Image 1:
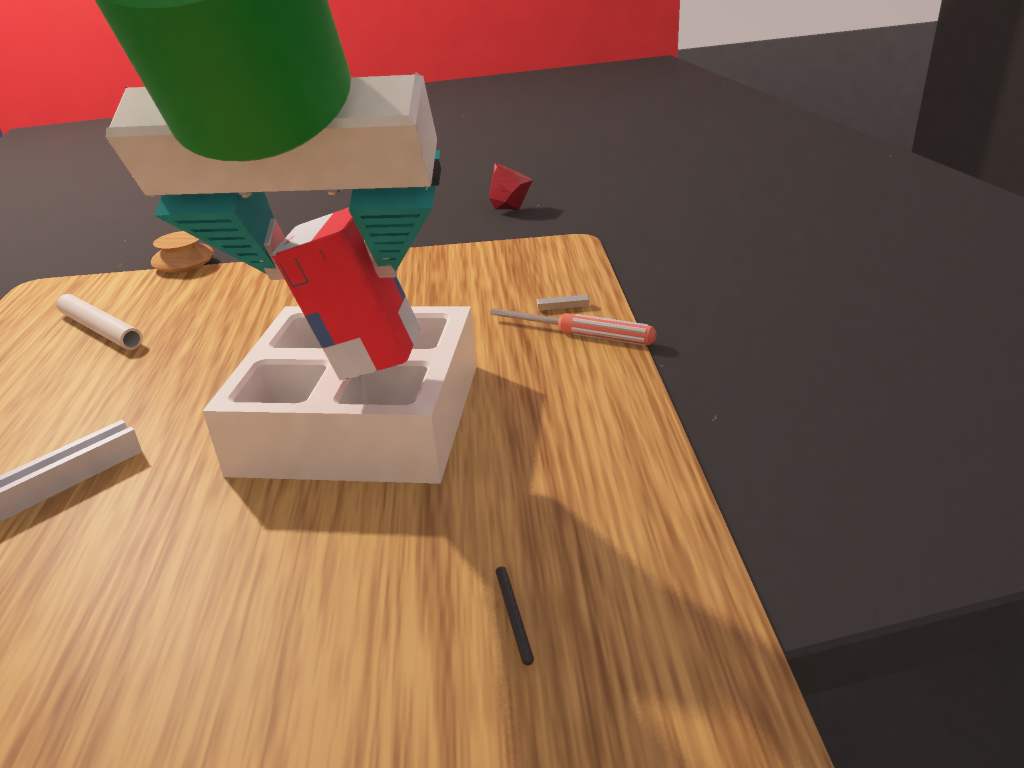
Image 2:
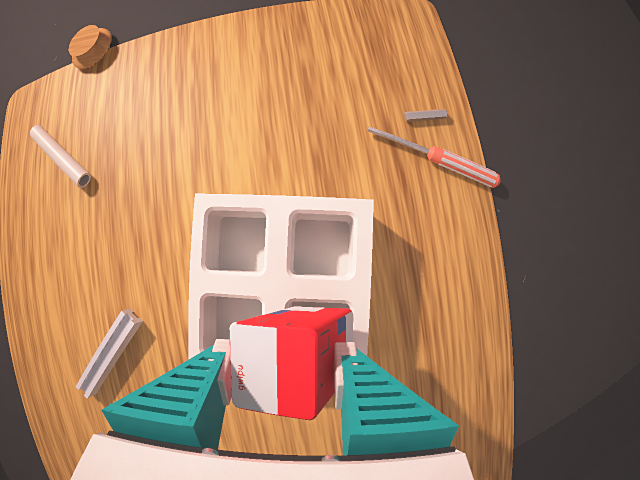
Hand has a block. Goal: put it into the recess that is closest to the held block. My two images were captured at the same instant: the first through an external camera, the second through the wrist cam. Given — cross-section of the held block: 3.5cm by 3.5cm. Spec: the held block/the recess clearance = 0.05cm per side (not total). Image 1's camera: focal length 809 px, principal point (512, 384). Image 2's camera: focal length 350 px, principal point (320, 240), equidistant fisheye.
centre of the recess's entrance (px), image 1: (383, 381)
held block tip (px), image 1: (381, 353)
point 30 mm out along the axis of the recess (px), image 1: (374, 325)
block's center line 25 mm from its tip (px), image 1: (357, 307)
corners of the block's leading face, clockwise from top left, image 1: (358, 345), (420, 327), (406, 362), (339, 381)
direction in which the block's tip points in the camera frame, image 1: [0.35, 0.81, 0.47]
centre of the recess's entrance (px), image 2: (318, 333)
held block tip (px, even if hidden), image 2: (320, 339)
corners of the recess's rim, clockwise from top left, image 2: (288, 301), (351, 303), (347, 364), (286, 361)
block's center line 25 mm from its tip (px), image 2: (305, 349)
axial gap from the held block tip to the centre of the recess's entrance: 15.3 mm
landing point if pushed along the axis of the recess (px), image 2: (320, 334)
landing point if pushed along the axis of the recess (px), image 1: (385, 381)

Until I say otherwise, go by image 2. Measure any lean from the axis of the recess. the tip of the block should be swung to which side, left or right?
left

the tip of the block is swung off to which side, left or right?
right

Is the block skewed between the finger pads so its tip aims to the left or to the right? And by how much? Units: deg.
17° right

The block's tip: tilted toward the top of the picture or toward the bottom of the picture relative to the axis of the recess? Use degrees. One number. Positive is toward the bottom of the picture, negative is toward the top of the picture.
1

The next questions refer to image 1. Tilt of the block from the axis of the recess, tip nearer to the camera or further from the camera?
nearer

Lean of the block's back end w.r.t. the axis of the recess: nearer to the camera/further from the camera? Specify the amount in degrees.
6° further
